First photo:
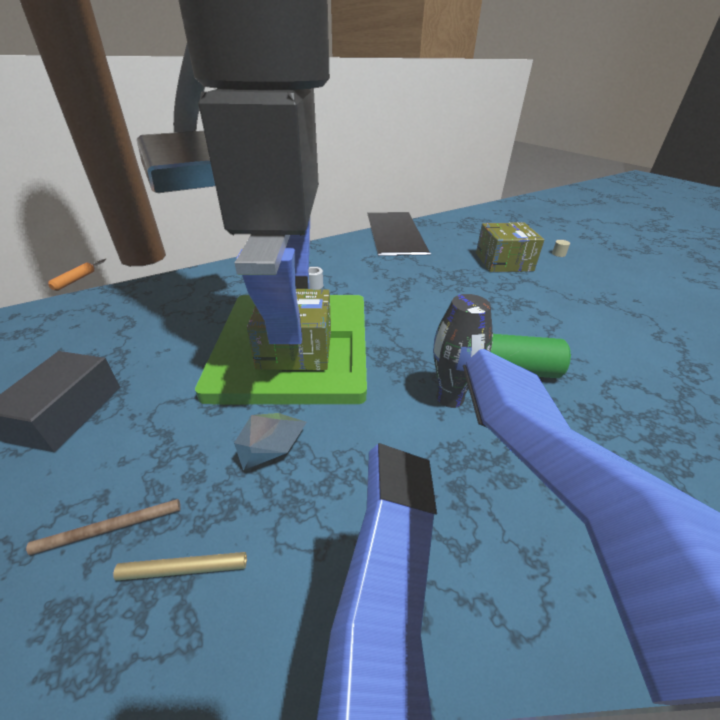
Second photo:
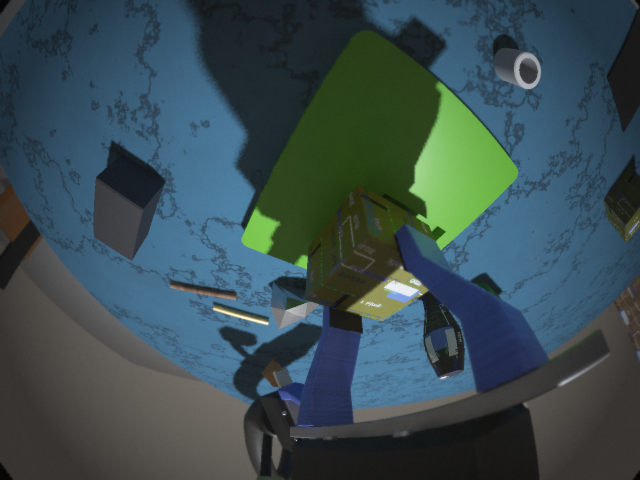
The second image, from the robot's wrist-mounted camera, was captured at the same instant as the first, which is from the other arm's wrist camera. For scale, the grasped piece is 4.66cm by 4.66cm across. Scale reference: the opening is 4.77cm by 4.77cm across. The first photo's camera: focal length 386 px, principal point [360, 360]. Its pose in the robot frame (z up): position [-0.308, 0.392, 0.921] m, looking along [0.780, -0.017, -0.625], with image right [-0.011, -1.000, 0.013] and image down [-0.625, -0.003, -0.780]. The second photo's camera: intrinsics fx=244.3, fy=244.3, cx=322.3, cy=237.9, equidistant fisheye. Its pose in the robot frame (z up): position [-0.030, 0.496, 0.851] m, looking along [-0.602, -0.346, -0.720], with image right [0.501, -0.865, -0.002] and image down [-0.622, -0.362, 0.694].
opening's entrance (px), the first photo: [318, 350]
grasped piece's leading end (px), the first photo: [295, 348]
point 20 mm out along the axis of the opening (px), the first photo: [316, 326]
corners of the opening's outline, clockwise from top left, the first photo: [288, 330], [352, 331], [352, 372], [278, 372]
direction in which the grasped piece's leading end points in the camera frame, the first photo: [-0.01, 0.78, 0.63]
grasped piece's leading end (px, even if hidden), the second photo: [368, 235]
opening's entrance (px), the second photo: [390, 242]
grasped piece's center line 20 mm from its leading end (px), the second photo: [373, 265]
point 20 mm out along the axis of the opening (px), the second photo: [397, 270]
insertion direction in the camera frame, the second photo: [0.00, -0.69, 0.72]
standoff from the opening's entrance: 1.8 mm
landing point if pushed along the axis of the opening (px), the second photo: [368, 233]
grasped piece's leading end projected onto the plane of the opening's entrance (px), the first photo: [296, 350]
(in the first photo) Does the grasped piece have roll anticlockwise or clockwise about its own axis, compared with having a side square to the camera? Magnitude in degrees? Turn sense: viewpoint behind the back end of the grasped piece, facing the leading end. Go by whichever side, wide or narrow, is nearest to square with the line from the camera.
11° clockwise
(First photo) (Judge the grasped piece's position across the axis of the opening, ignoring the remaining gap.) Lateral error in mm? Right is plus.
-15.2 mm
